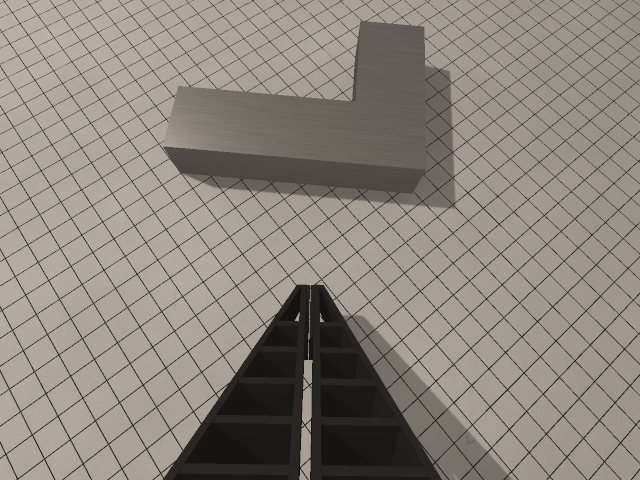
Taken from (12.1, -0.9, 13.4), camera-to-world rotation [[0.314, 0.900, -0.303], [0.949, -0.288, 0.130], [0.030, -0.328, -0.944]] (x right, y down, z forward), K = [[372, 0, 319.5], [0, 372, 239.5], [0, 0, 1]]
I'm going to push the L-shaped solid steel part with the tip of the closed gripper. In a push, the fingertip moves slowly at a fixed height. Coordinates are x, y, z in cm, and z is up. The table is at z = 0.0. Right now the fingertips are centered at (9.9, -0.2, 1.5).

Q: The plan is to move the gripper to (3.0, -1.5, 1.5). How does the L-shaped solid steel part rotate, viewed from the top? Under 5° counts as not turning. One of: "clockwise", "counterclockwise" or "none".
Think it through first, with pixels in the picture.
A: The push goes from (310, 295) to (220, 131).
In the picture, it goes mostly up.
The center of mass is at (326, 121). Projected to the push's height, it's at (327, 113).
The push's line passes left of the center of mass.
Pushing up, left of the center of mass, turns it clockwise.
Answer: clockwise
